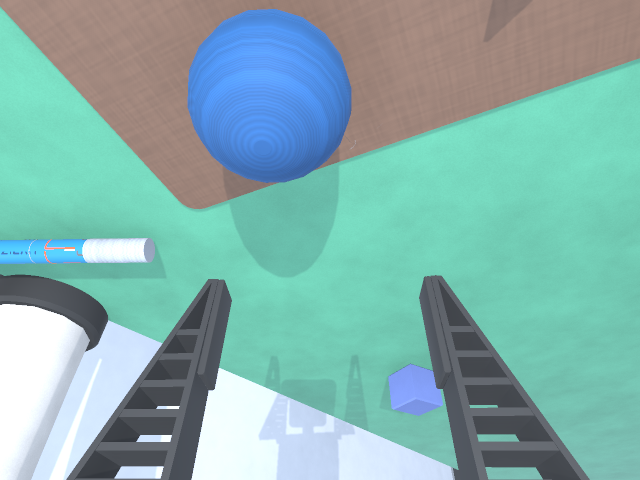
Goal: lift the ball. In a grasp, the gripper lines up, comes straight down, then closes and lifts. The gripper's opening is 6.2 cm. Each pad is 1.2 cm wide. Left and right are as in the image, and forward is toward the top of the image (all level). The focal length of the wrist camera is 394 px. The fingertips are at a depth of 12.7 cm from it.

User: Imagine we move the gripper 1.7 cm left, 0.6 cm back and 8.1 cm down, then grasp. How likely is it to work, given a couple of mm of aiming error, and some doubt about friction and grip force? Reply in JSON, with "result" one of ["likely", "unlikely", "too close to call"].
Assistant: {"result": "unlikely"}
